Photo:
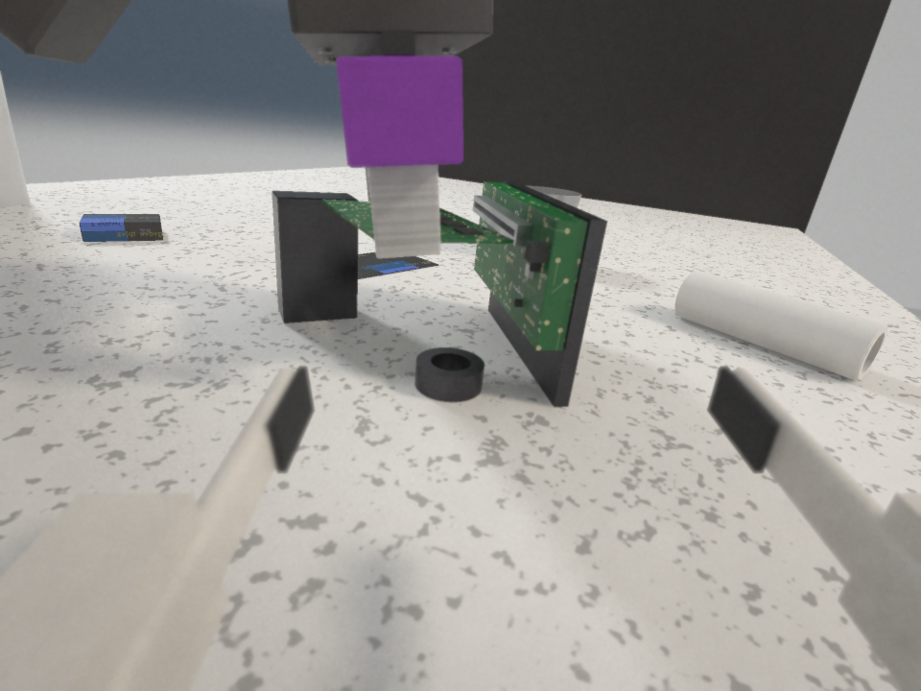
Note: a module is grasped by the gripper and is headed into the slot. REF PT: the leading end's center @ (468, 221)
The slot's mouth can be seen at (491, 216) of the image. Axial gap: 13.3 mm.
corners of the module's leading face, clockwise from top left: (434, 205), (512, 238), (511, 242), (434, 208)
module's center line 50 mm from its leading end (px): (361, 218)
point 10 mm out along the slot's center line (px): (471, 215)
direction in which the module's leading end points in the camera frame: [0.88, -0.09, 0.47]
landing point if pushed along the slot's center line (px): (496, 223)
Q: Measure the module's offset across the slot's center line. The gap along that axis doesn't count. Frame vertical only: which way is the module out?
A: Toward the bottom
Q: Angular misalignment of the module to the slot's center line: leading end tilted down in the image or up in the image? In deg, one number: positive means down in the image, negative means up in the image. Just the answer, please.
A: -1
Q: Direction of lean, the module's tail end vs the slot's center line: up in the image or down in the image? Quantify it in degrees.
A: down, 1°
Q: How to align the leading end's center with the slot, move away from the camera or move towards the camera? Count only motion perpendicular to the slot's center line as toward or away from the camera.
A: away
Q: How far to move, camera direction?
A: 10.2 mm away from the camera.
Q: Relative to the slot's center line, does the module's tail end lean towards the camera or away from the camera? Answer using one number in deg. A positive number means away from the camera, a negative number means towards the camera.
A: -17
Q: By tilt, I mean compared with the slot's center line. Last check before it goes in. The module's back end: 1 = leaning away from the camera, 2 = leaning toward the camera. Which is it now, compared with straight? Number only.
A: 2
